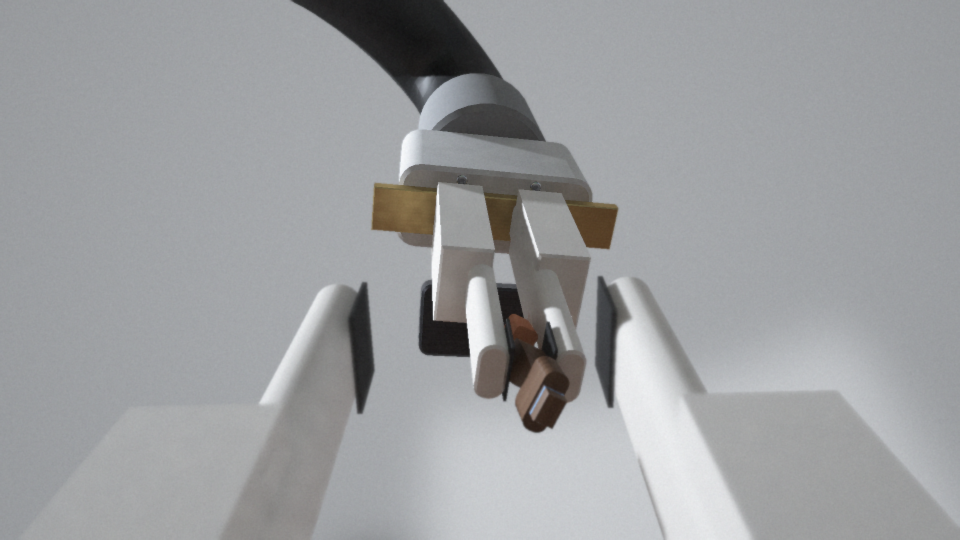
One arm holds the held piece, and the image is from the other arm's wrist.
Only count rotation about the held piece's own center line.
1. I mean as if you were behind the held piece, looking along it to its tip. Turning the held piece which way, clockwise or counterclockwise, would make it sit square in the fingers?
Clockwise
